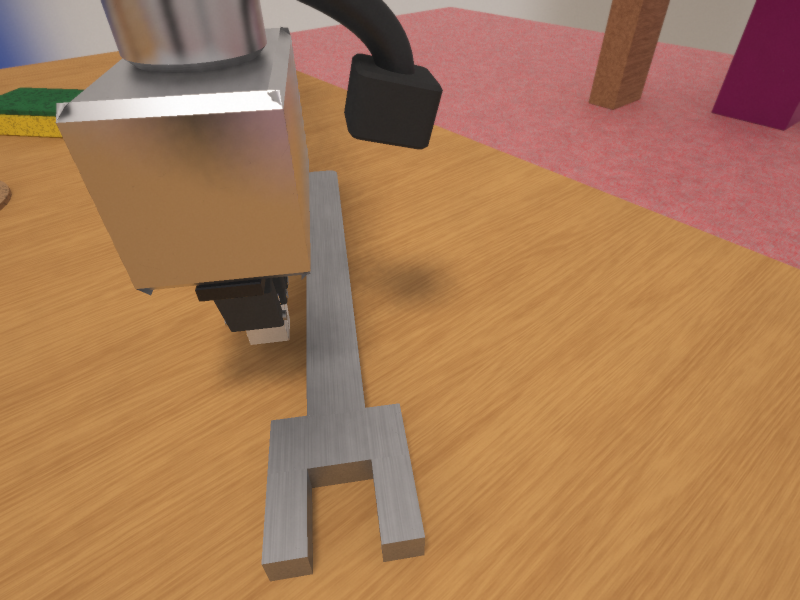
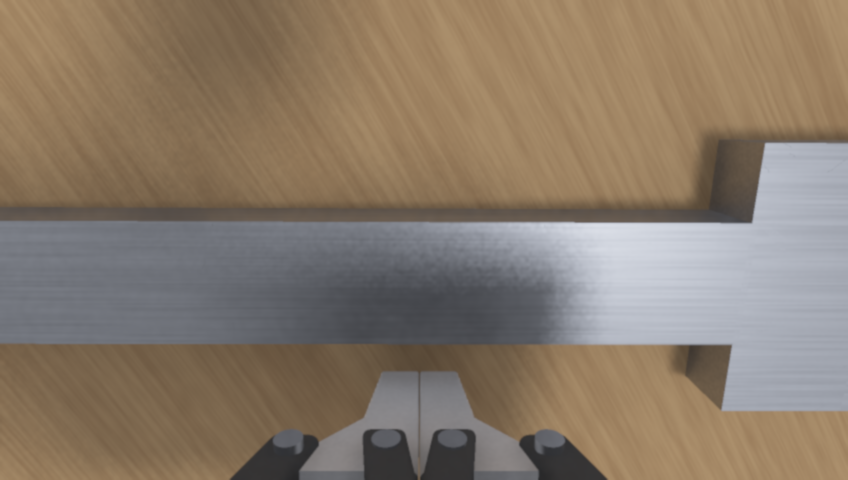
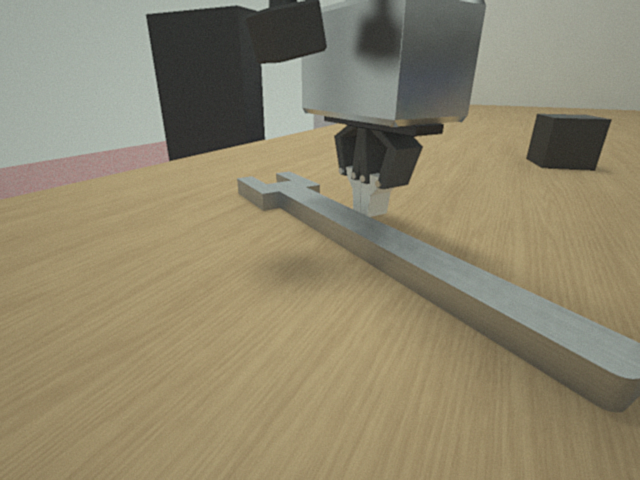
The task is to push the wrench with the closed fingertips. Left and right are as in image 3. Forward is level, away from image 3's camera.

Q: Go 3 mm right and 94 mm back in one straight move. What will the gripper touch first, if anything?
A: The wrench
